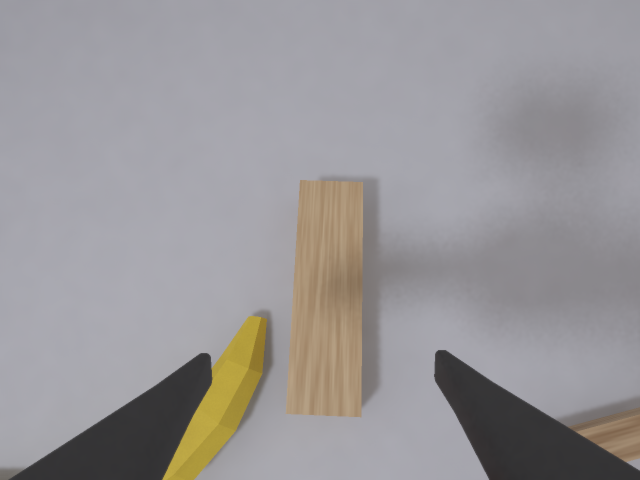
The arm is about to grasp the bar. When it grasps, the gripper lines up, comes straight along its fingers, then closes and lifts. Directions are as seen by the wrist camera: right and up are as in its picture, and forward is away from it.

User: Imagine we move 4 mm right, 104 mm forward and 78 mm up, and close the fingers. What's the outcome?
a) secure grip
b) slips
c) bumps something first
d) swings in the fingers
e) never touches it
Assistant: e

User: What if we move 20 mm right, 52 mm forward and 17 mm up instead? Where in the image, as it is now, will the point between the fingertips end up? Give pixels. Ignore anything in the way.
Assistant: (367, 293)

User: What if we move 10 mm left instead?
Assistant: (292, 366)

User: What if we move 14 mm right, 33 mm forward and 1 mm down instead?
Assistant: (358, 343)

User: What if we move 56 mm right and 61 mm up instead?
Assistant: (496, 177)

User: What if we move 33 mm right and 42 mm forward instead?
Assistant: (399, 337)

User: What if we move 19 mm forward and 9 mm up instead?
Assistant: (322, 326)

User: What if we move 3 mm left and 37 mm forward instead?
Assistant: (314, 339)

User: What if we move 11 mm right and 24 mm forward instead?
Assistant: (351, 348)
